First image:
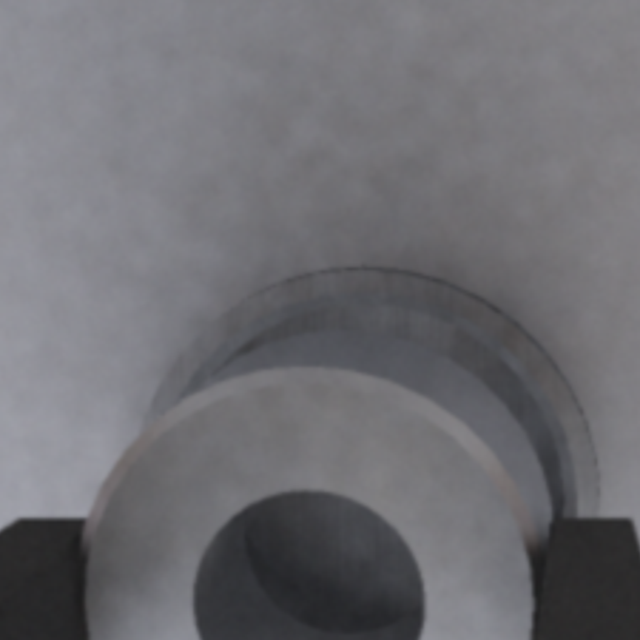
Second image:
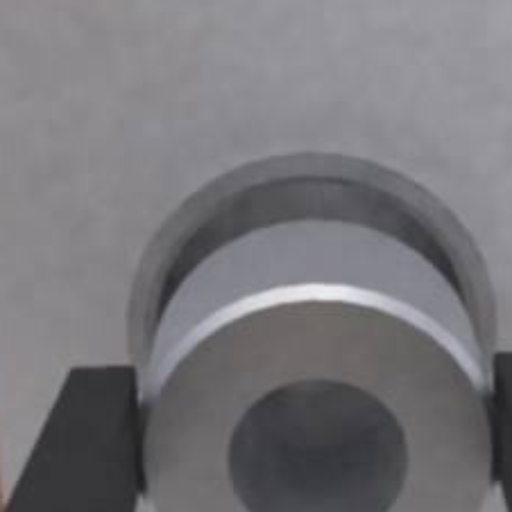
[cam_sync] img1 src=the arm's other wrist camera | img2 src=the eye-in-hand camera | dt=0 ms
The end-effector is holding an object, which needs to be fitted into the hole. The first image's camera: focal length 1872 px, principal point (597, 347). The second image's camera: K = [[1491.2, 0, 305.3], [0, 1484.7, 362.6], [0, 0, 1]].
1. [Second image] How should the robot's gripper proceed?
It's lined up and straight, so guide it straight in.
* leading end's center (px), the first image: (346, 535)
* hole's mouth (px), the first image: (365, 503)
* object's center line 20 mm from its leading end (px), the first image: (312, 597)
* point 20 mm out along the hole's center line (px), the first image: (335, 555)
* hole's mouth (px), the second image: (311, 337)
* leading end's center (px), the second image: (314, 375)
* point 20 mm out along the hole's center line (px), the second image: (314, 406)
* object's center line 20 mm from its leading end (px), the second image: (317, 454)
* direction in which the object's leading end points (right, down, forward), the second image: [-0.01, -0.39, 0.92]
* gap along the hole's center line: 12.1 mm
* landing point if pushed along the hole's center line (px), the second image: (313, 335)
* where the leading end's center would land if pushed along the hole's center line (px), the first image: (363, 505)
